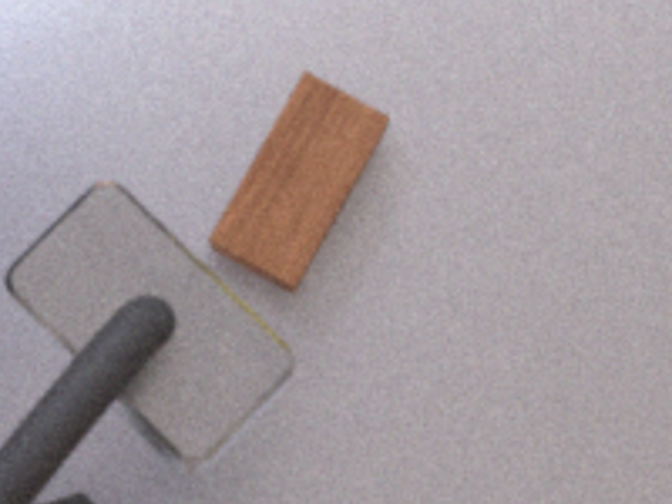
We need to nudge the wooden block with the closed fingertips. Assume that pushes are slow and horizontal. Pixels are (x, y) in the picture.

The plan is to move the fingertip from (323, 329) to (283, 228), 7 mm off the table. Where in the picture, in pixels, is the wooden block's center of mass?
(299, 183)

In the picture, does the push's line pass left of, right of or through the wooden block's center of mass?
Left of it

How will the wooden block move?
It slides, and turns clockwise by about 30° (seen from above).
